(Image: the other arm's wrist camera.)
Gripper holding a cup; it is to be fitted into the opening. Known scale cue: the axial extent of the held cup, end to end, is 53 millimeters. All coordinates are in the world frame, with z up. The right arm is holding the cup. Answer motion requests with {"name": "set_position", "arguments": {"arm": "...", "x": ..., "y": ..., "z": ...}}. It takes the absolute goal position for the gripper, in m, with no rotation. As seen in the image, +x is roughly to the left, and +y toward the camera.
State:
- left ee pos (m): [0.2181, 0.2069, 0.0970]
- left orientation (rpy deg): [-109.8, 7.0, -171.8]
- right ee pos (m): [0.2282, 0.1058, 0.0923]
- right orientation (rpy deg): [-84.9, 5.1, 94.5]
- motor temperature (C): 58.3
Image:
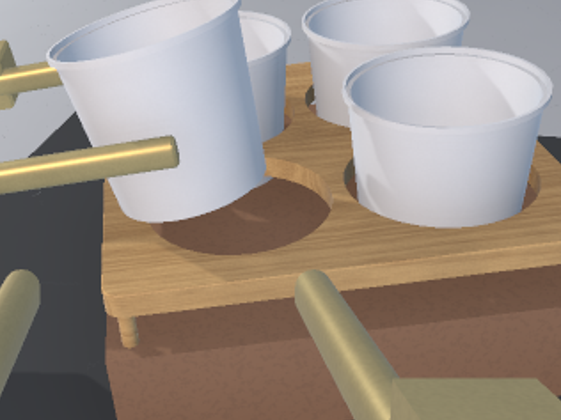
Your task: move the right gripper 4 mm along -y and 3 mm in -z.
{"name": "set_position", "arguments": {"arm": "right", "x": 0.2282, "y": 0.1018, "z": 0.0893}}
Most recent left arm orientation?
[-109.8, 7.0, -171.8]
